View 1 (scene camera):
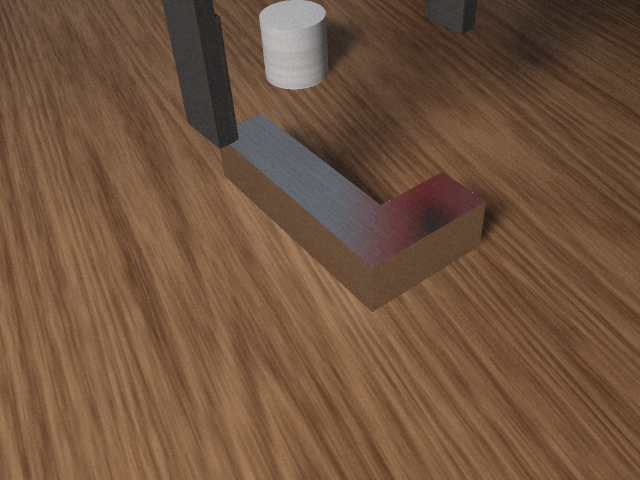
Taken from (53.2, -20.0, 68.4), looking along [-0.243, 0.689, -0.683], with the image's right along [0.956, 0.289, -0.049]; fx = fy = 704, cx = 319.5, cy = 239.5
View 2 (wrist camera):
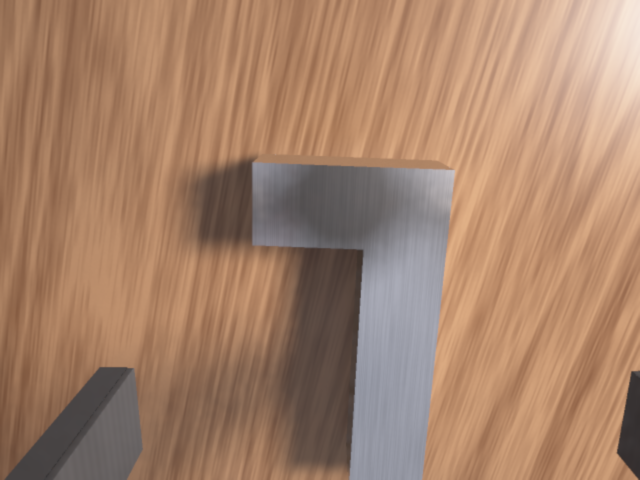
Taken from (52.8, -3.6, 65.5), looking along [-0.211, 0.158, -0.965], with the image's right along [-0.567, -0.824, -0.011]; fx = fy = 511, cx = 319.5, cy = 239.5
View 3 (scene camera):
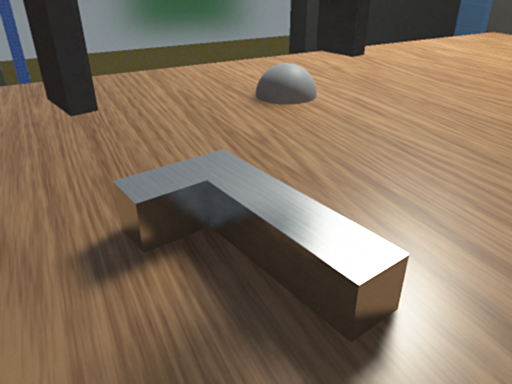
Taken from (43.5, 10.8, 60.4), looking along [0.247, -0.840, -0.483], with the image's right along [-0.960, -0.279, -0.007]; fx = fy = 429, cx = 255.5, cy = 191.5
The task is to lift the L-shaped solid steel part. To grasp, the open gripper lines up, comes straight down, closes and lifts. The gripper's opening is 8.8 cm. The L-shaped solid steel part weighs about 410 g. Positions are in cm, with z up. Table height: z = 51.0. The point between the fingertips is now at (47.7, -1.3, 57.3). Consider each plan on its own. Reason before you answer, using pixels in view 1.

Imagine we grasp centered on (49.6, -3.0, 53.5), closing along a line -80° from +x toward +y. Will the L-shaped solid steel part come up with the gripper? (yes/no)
Open fingertips: (379, 314) and (394, 133)
Their height above the table: 2.5 cm
Way in: clear.
Between the pads: nothing. They close 0.4 cm short of it.
Answer: no

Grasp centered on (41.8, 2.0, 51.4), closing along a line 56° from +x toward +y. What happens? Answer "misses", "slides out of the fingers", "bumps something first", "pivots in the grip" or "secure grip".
Open fingertips: (138, 189) and (313, 105)
Their height above the table: 0.4 cm
Way in: clear.
Between the pads: nothing. They close 0.3 cm to the side of it.
Answer: misses

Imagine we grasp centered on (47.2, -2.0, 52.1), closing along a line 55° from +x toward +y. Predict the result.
Open fingertips: (222, 270) and (415, 161)
Their height above the table: 1.1 cm
Way in: clear.
The fingers overlap it by 1.0 cm from their tips.
Width at the pads: 2.0 cm
Once gripped, the pads press on it head-on.
Weight: about 410 g
Center of mass: (338, 208), 0.5 cm horizontally from the middle of where it's gripped
The pads can hold that.
Answer: It's held firmly, and lifts cleanly.

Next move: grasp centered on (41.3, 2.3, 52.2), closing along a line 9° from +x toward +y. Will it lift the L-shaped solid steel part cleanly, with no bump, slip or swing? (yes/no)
Open fingertips: (120, 118) and (325, 126)
Their height above the table: 1.2 cm
Way in: clear.
The fingers overlap it by 0.8 cm from their tips.
They only catch its edge, so the first finger pushes it aside.
Answer: no

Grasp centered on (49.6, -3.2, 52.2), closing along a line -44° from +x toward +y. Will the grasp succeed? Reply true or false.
Open fingertips: (321, 174) and (469, 329)
Their height above the table: 1.2 cm
Way in: a finger hits the L-shaped solid steel part at (317, 158).
Answer: false
